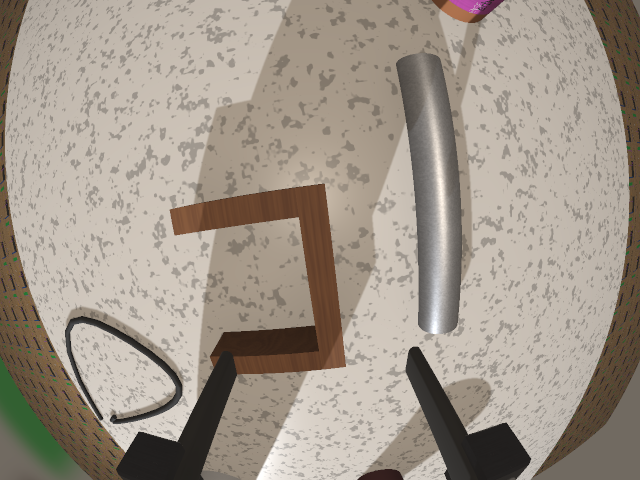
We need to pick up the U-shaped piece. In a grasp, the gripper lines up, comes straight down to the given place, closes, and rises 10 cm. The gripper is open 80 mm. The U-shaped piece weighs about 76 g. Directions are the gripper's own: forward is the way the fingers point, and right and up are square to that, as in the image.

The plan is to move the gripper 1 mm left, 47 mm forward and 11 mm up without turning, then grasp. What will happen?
It slips out of the fingers as they lift.
